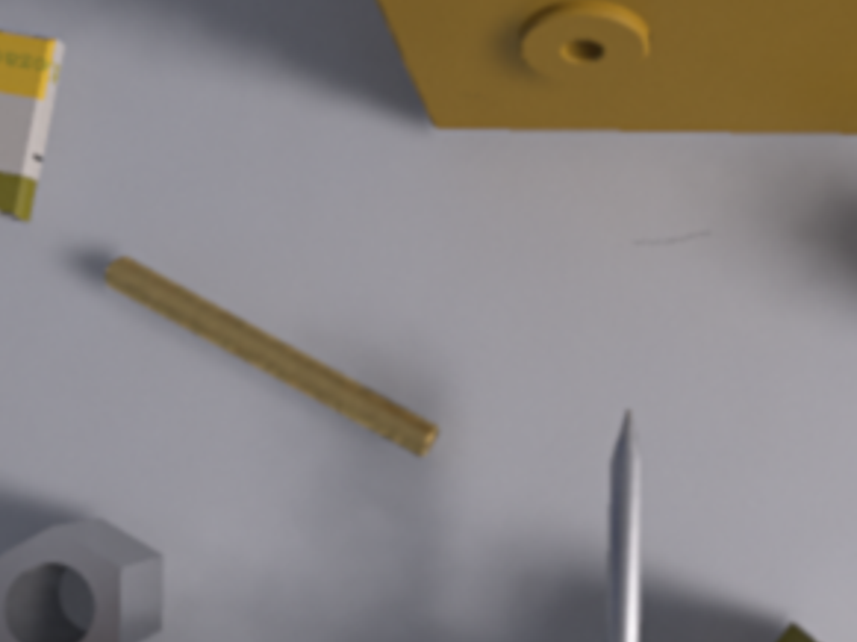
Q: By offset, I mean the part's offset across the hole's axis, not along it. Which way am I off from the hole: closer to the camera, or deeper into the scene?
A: Deeper into the scene.

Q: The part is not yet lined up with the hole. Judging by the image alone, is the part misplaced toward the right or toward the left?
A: Toward the right

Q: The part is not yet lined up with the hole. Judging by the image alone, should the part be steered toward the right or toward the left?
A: Toward the left
